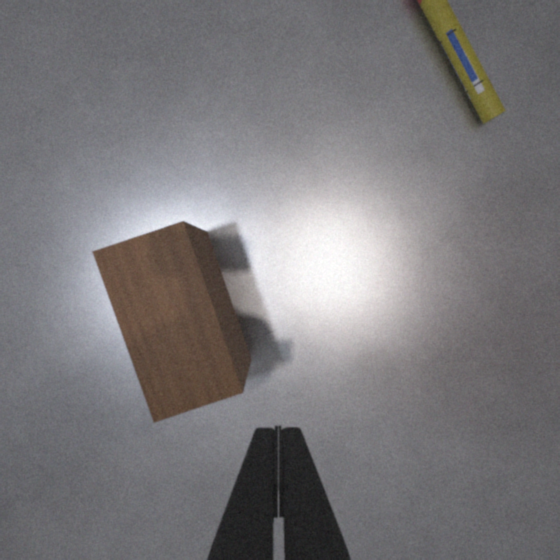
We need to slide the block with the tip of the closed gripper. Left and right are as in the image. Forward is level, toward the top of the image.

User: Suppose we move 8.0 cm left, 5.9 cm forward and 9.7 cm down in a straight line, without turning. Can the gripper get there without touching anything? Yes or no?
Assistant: No
